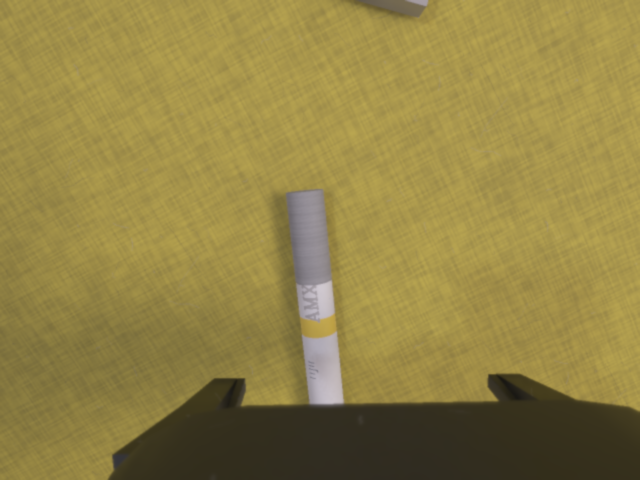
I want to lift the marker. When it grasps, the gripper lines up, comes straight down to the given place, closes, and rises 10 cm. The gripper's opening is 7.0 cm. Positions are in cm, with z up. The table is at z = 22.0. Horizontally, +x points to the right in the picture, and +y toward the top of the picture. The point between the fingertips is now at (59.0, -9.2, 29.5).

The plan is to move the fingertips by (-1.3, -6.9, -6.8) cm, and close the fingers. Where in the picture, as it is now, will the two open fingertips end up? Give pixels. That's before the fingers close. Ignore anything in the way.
(246, 443) and (390, 440)

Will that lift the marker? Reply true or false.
true

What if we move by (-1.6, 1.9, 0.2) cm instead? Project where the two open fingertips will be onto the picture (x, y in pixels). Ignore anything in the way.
(185, 325) and (438, 321)

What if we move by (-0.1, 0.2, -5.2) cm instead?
(265, 313) and (432, 311)

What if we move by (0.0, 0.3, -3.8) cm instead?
(262, 324) and (445, 322)

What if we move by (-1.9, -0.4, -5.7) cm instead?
(224, 323) and (386, 320)

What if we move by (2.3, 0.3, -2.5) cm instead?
(325, 338) and (524, 335)

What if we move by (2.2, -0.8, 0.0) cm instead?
(321, 409) and (558, 405)

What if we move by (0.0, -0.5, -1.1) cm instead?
(252, 380) and (471, 377)
